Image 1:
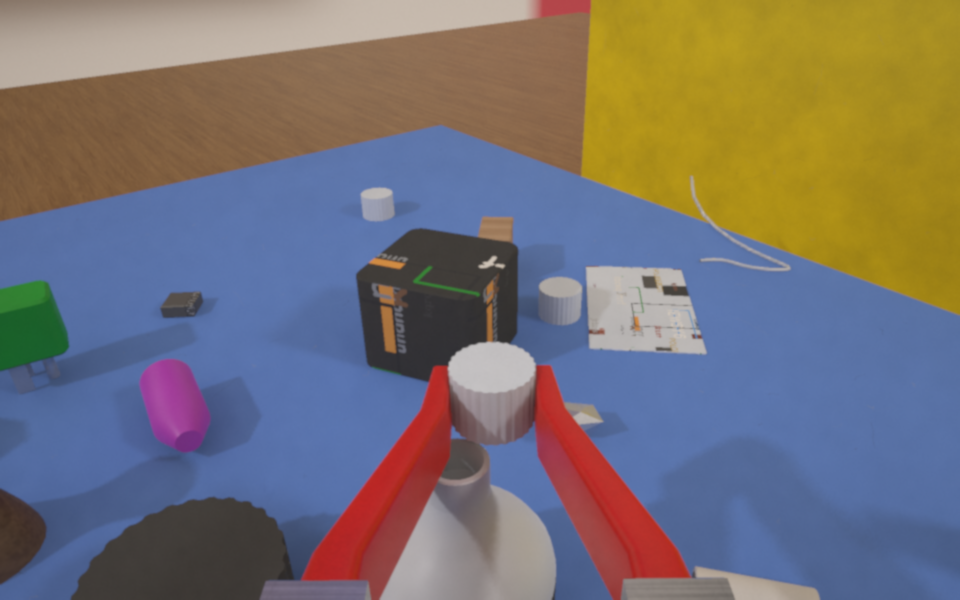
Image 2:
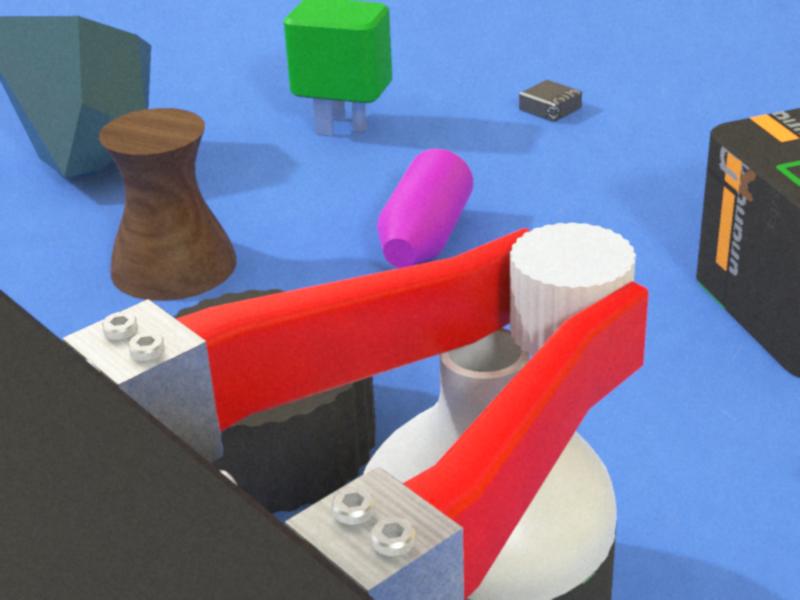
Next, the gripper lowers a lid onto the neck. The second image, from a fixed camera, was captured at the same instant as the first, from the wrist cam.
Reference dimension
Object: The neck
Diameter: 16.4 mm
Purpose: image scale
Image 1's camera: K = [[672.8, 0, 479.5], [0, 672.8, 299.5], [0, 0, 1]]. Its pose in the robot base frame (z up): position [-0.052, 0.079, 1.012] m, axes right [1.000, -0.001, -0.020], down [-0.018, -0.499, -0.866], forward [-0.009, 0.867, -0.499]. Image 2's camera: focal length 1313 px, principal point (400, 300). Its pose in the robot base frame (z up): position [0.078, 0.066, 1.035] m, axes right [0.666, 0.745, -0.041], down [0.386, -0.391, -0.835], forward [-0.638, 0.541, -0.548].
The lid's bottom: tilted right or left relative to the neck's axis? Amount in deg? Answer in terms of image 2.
0.0 degrees

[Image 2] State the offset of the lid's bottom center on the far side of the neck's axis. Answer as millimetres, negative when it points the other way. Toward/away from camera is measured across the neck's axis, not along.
3

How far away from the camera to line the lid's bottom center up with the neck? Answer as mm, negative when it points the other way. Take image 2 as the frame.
-3

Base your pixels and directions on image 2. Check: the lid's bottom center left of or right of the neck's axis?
right

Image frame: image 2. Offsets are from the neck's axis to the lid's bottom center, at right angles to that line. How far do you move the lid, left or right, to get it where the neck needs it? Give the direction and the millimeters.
15 mm left
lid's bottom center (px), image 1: (492, 417)
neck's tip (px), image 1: (456, 460)
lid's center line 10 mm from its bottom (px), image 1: (492, 386)
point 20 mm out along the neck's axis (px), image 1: (453, 395)
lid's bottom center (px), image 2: (569, 329)
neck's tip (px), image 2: (484, 350)
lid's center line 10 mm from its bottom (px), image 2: (571, 283)
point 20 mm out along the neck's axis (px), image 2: (483, 256)
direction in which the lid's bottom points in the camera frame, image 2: [0.04, 0.84, 0.55]
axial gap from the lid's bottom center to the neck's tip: 3 mm
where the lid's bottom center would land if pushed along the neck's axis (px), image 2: (569, 341)
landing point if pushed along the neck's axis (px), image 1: (492, 424)

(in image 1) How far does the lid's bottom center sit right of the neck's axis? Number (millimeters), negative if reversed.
9
